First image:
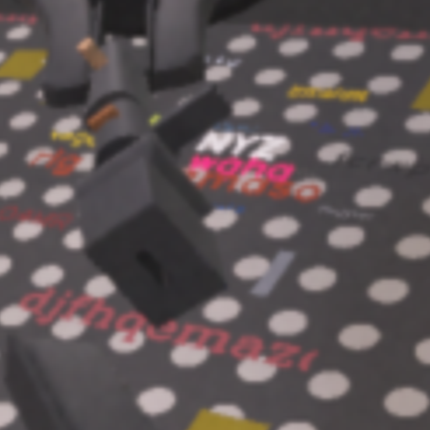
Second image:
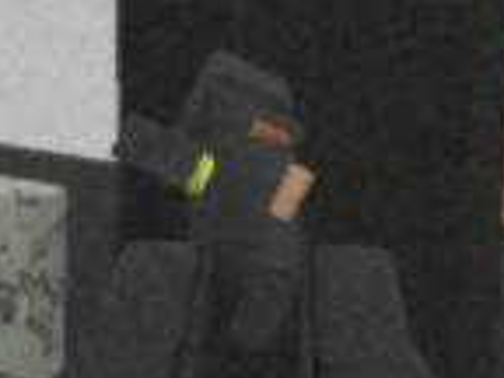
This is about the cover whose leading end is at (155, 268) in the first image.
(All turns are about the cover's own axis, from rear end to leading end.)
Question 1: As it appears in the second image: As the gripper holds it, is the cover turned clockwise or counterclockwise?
clockwise
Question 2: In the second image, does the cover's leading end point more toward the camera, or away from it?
away
